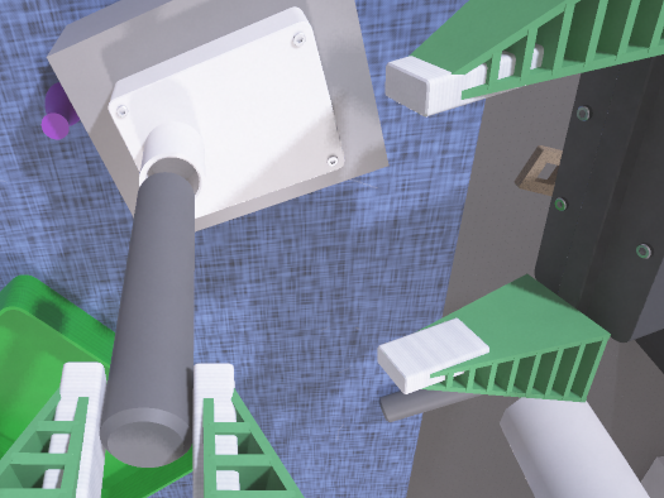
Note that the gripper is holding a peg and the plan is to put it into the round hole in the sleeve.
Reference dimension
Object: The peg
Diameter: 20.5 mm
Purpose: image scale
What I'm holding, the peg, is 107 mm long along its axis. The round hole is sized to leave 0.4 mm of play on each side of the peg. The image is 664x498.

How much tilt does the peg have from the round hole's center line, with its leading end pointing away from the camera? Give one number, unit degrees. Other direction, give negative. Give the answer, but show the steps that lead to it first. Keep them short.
Leading end at x=166, y=195
50 mm back along its center line: x=159, y=281
If it were straight, that would be at x=160, y=280
The difference has a component of 1.2 px away from the camera
At about 2.71 px/mm, that's 1.2 / 2.71 = 0.4 mm
Its rear end leans asin(0.4 / 50) = 0° that way
=> 0
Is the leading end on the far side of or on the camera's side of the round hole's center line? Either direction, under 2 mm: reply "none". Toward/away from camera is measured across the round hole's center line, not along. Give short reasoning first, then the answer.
Leading end at x=166, y=195, round hole at x=172, y=183
Gap along the axis ≈ 19.6 mm
Pushed straight in, it lands at x=168, y=170
Its miss has a component of 13.0 px towards the camera
Scale that way ≈ 2.34 px/mm
Offset = 13.0 / 2.34 = 5.6 mm
=> camera's side
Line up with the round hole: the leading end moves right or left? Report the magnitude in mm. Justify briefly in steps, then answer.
Leading end at x=166, y=195, round hole at x=172, y=183
Gap along the axis ≈ 19.6 mm
Pushed straight in, it lands at x=168, y=170
Its miss has a component of 4.9 px left
Scale that way ≈ 2.59 px/mm
Offset = 4.9 / 2.59 = 1.9 mm
=> right, 1.9 mm
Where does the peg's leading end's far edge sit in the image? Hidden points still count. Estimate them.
x=165, y=214
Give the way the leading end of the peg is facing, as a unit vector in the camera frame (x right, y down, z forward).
[0.01, -0.64, 0.77]
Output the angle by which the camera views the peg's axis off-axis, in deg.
30°
